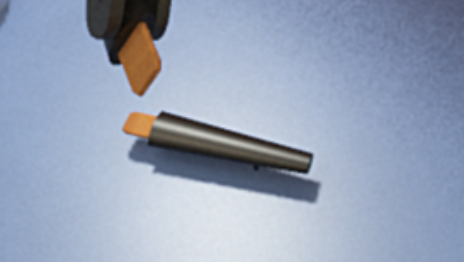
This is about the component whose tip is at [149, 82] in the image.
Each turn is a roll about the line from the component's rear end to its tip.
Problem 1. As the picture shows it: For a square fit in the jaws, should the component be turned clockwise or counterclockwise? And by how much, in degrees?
13° counterclockwise

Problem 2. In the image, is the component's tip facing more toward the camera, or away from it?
Toward

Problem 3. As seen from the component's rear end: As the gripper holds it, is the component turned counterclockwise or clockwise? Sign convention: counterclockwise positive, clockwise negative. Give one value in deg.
+13

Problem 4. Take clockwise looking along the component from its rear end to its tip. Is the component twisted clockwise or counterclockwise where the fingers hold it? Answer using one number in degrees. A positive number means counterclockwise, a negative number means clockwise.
+13
